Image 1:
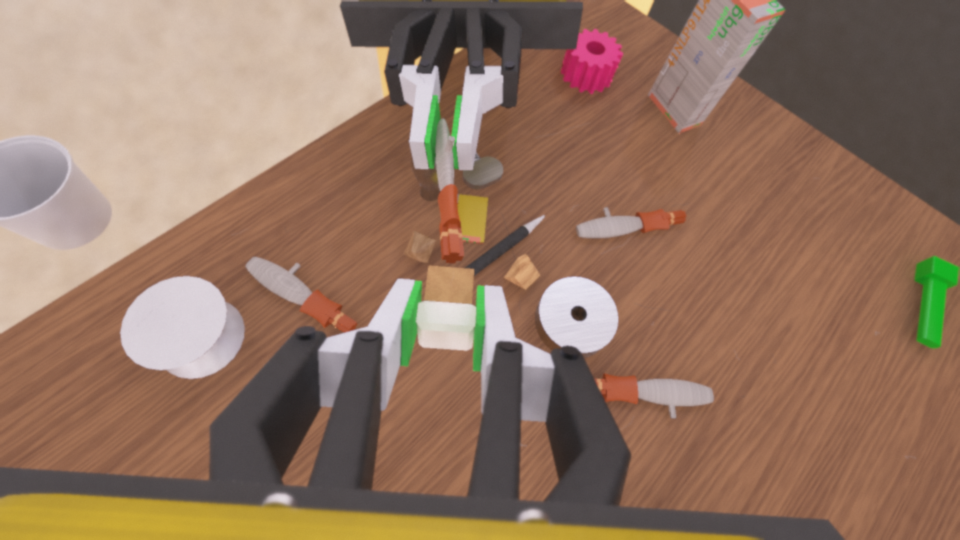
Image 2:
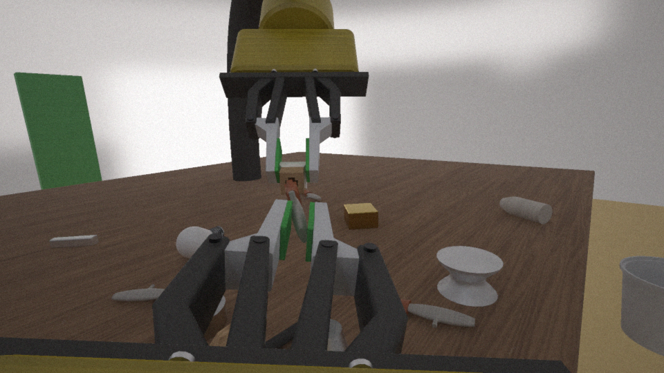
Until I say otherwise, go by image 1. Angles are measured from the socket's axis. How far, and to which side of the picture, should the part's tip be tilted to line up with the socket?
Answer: 8.8° to the left

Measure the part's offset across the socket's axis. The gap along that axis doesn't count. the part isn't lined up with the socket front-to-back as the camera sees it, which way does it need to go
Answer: back, away from the camera
